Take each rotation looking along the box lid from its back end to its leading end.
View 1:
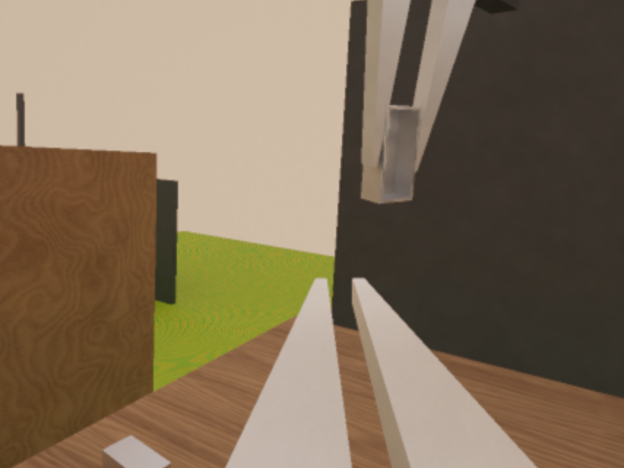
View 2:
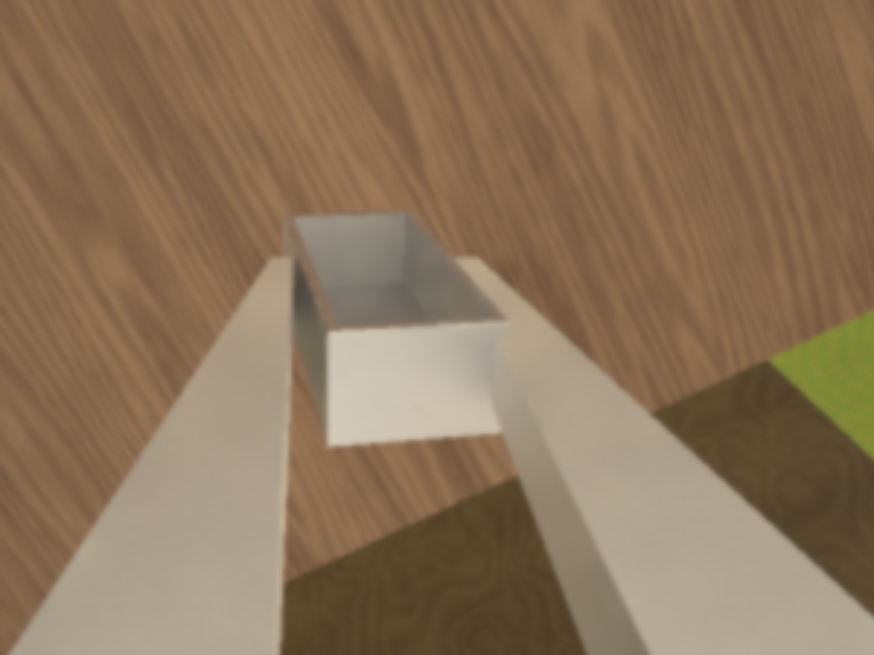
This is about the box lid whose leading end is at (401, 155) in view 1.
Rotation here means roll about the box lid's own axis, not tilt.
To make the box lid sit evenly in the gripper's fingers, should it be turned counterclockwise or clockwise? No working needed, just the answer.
counterclockwise
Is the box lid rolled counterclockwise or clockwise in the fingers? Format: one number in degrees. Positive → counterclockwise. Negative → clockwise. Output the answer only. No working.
-8
